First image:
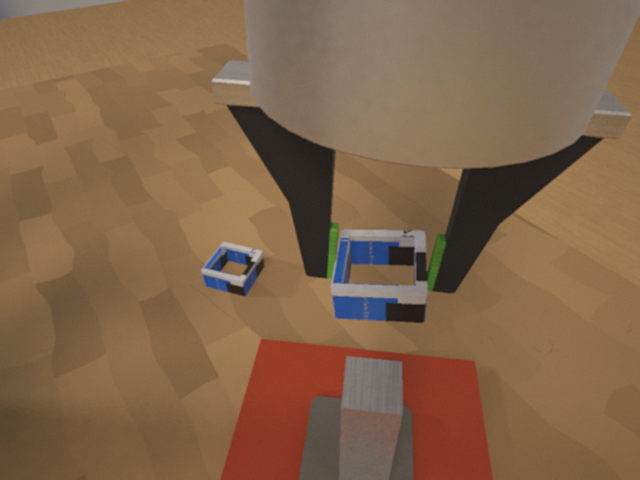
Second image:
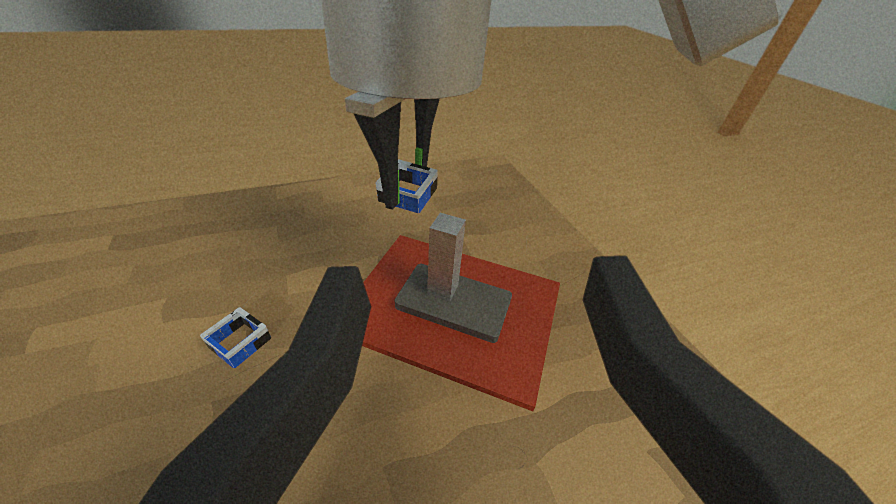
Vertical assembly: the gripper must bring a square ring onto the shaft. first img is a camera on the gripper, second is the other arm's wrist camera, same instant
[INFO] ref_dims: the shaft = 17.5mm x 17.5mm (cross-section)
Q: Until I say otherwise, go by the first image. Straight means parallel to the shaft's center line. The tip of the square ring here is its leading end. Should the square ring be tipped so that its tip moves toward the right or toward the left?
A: Its tip should move toward the left.

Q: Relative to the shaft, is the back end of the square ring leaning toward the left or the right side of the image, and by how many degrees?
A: Toward the left side, 5.1 degrees

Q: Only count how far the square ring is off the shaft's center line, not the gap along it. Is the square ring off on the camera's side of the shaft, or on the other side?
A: the other side

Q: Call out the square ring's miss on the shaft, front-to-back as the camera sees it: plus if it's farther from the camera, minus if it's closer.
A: +27 mm

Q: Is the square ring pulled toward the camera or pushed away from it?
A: pushed
